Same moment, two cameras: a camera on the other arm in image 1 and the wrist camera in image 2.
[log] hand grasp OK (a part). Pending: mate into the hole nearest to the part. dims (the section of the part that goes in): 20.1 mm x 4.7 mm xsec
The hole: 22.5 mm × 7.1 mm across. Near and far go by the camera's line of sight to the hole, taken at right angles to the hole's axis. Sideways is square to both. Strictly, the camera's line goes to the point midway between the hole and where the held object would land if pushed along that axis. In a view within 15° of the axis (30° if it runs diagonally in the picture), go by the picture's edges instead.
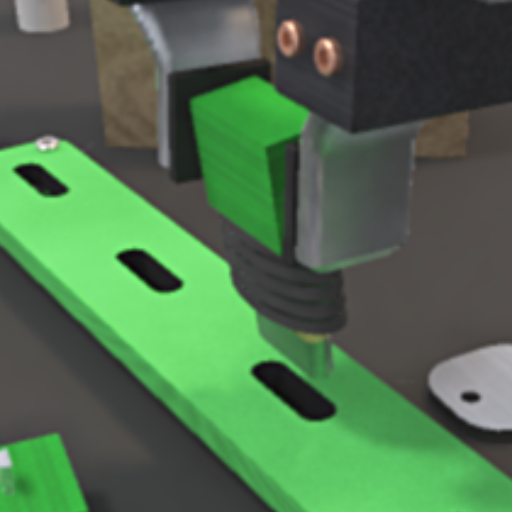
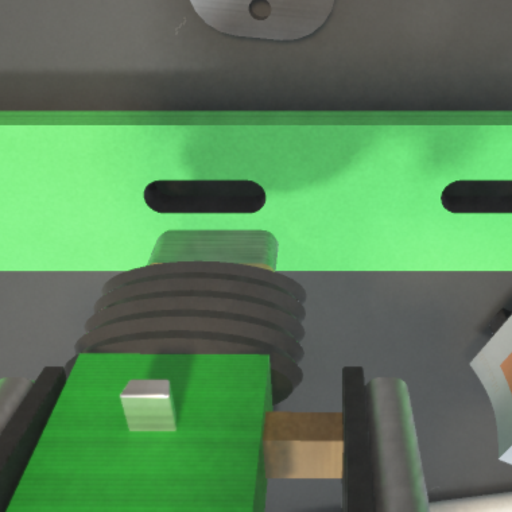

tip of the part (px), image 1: (295, 352)
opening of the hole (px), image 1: (292, 389)
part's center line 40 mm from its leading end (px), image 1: (264, 142)
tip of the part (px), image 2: (218, 240)
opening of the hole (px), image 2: (204, 197)
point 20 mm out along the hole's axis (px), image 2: (177, 265)
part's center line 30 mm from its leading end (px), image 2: (174, 409)
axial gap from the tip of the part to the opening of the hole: 10.9 mm
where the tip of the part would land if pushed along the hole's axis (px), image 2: (229, 205)
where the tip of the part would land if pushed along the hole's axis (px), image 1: (297, 404)
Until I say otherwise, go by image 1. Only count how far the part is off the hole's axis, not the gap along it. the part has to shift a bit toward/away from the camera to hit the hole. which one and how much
away, 4.7 mm
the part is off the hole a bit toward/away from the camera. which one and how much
toward, 4.7 mm
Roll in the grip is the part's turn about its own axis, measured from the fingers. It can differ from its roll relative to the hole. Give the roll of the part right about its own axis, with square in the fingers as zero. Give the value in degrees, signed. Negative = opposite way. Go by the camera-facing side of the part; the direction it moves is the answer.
0
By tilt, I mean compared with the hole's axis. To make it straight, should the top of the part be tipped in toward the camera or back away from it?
It should be tipped 3 degrees back away from the camera.
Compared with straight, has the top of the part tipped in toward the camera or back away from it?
It has tipped 3 degrees in toward the camera.
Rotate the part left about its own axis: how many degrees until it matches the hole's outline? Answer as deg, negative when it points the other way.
0
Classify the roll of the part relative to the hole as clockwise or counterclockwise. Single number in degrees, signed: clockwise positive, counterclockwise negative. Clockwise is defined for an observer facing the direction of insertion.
0
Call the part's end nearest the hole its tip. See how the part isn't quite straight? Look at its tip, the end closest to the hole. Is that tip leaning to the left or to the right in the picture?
Right
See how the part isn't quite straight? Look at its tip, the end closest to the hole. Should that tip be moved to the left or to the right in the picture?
Left
